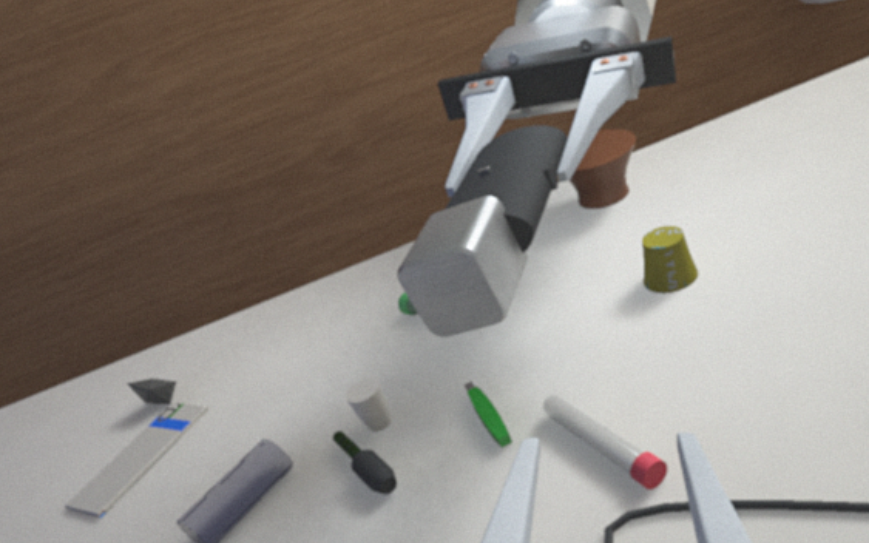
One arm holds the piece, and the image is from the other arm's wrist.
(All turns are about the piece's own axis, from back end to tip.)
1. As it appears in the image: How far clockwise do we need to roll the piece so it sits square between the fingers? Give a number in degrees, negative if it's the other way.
11
